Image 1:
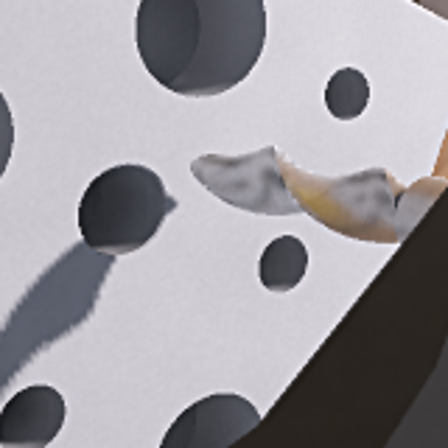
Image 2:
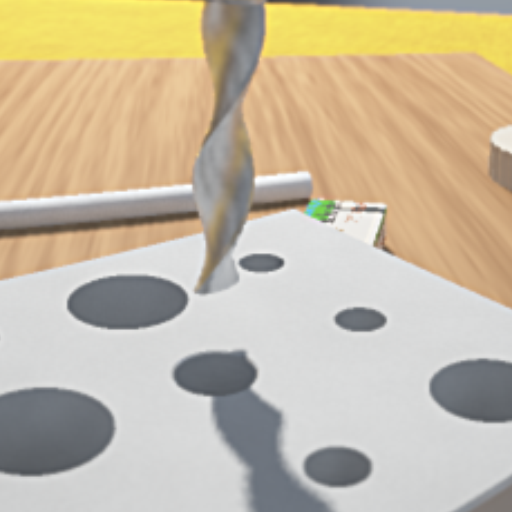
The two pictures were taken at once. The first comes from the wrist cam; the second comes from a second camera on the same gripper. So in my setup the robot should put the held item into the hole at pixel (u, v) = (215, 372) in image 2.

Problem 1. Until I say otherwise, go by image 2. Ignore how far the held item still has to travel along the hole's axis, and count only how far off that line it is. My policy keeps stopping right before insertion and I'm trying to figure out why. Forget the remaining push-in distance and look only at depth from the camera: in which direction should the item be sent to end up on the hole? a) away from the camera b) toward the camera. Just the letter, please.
b
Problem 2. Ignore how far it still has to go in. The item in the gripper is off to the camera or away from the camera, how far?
Away from the camera, 10.0 mm.
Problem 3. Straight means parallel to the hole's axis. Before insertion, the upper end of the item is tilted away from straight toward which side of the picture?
Right
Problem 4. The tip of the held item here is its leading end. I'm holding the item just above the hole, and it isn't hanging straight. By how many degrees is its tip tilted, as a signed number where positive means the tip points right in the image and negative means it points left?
-4°
